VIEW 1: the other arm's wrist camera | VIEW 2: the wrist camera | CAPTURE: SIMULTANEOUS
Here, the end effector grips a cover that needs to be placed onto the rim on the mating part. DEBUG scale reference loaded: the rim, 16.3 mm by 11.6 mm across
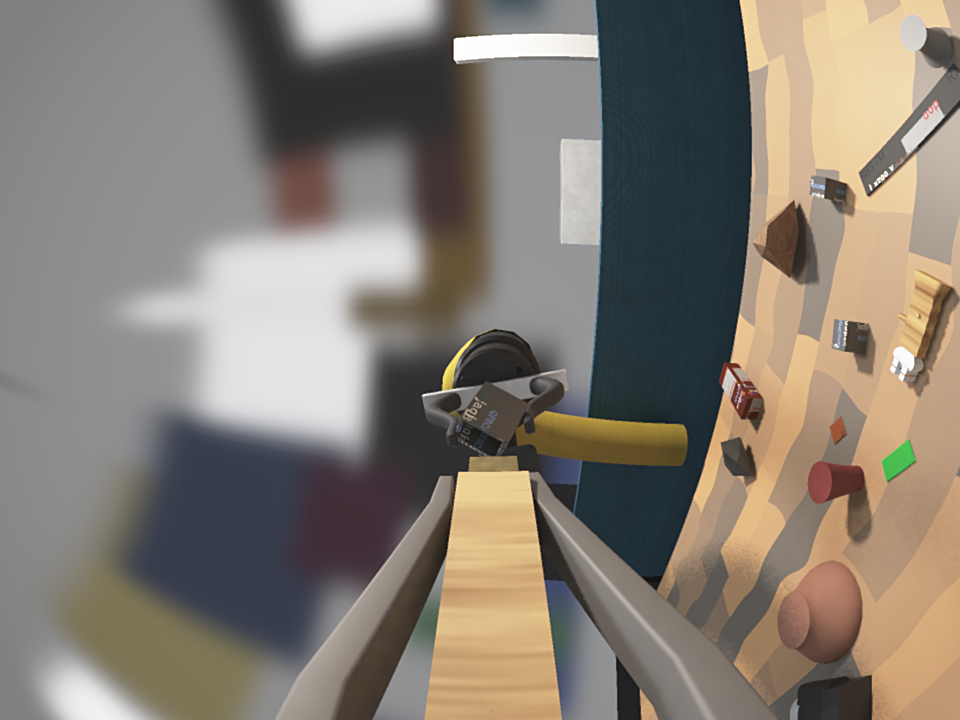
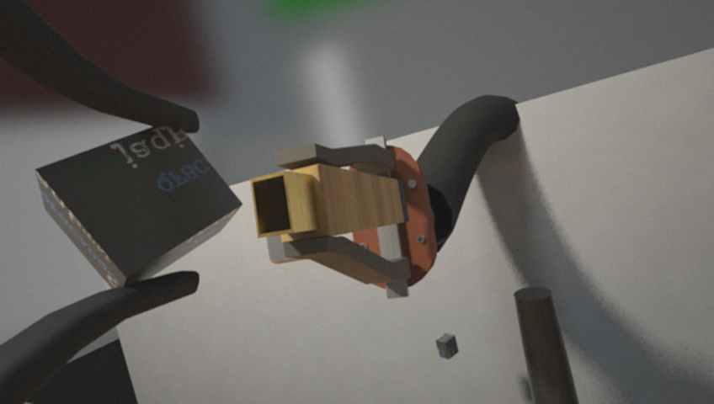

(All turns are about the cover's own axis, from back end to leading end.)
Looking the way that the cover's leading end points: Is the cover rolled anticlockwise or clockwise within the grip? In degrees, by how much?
Anticlockwise, 26.4°
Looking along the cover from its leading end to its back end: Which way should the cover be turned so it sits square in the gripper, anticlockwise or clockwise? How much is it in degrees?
Anticlockwise, 26.4°
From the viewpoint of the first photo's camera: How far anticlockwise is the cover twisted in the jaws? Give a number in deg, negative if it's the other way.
-26.4
